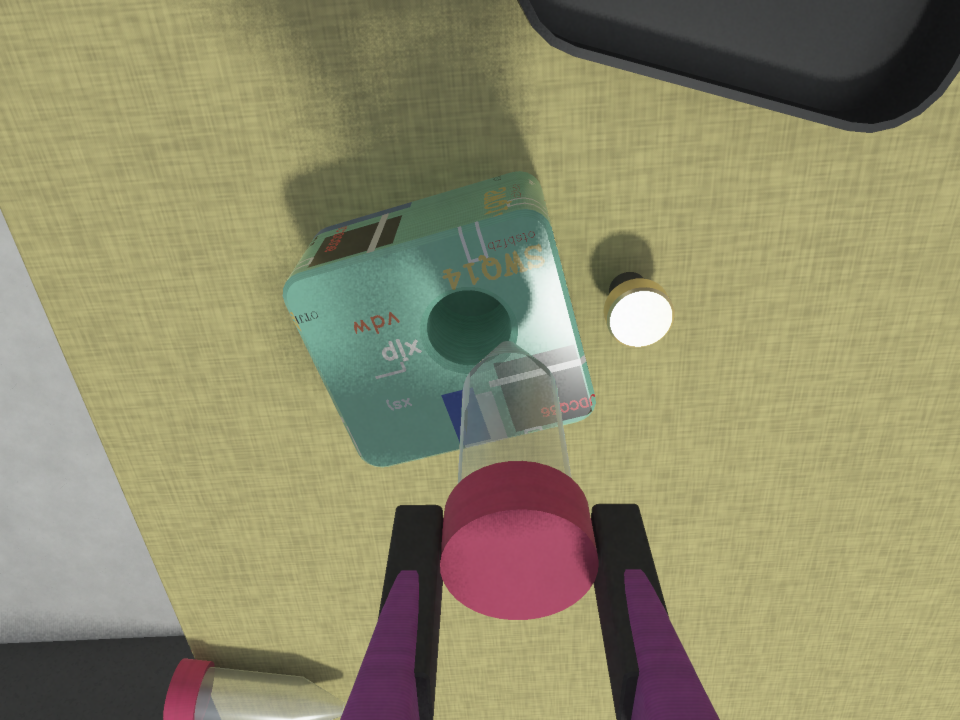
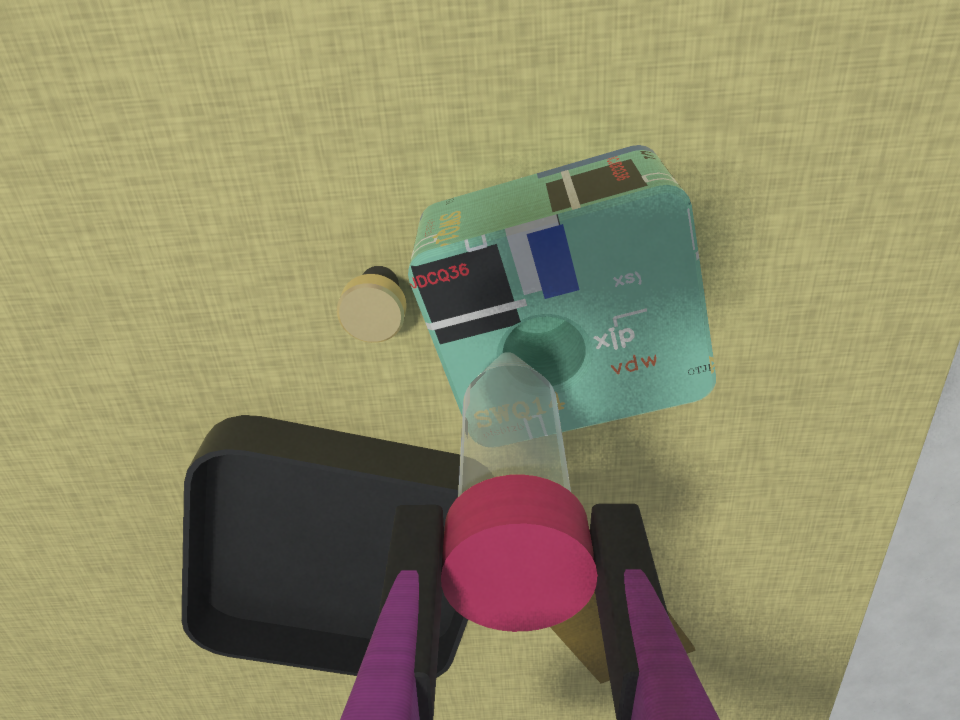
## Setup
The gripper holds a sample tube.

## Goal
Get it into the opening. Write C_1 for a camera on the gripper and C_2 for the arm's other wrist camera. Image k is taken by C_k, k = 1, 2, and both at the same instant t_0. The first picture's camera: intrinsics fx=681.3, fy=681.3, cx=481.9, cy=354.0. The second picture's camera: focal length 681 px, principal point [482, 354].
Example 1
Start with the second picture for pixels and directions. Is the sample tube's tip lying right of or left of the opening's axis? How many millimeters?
11 mm left
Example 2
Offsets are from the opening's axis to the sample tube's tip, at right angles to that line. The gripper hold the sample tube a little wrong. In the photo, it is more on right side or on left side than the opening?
Left side
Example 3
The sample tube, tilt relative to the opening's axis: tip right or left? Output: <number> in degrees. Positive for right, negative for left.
0
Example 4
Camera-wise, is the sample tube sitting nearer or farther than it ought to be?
nearer
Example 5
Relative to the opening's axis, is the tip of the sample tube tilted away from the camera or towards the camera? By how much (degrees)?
1° away
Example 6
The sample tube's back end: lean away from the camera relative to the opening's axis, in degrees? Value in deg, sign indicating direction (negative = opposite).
-1
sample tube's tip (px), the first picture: [507, 350]
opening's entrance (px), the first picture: [468, 331]
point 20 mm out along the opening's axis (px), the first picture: [467, 365]
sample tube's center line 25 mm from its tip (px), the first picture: [510, 398]
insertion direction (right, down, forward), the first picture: [0.01, -0.49, 0.87]
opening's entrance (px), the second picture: [544, 356]
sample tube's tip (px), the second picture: [507, 361]
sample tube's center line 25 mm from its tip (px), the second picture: [510, 409]
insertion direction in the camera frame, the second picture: [0.01, -0.53, 0.85]
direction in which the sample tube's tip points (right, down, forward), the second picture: [0.01, -0.51, 0.86]
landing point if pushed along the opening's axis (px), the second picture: [507, 349]
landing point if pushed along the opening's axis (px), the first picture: [507, 339]
